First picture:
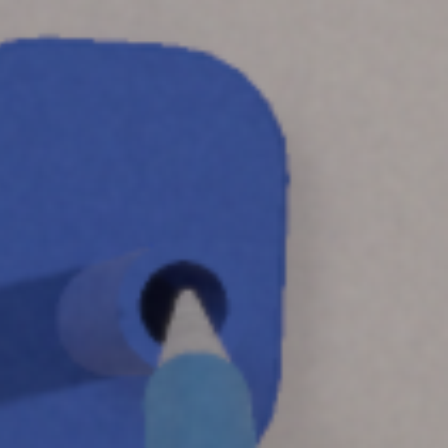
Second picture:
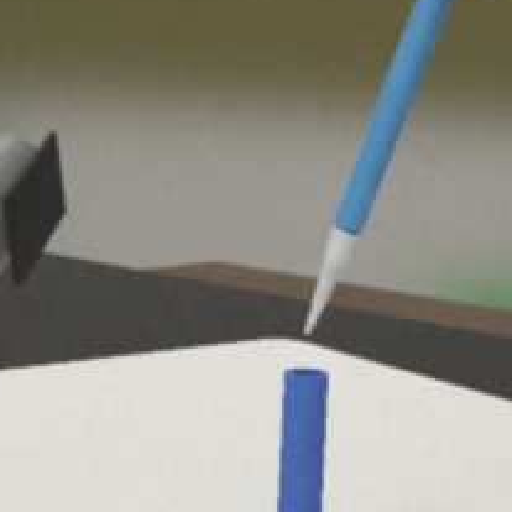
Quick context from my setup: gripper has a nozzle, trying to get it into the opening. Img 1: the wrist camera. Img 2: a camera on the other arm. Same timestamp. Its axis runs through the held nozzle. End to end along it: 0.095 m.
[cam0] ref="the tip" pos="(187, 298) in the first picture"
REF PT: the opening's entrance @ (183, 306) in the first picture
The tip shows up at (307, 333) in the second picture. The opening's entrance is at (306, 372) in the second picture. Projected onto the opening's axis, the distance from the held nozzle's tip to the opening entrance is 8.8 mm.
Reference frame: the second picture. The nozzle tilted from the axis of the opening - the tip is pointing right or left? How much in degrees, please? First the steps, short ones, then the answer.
Tip at (307, 333)
50 mm back along its center line: (390, 115)
If it were straight, that would be at (318, 99)
The difference has a component of 71.4 px right
At about 4.76 px/mm, that's 71.4 / 4.76 = 15.0 mm
Its back end leans asin(15.0 / 50) = 17° that way, so its tip points left
Answer: Left, 17°
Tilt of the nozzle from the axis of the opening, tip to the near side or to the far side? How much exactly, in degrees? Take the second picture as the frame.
Far side, 5°
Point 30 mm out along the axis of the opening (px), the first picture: (251, 294)
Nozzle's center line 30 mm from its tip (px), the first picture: (199, 428)
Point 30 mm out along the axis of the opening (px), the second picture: (313, 234)
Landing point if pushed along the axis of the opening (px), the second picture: (305, 373)
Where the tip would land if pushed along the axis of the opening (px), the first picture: (169, 301)
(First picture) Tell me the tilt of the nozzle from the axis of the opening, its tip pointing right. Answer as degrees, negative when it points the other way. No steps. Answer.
+7
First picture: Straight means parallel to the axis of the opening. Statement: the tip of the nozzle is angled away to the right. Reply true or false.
true
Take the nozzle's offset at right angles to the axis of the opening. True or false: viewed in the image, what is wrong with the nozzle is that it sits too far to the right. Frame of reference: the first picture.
False
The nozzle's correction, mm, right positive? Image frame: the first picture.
1.0 mm
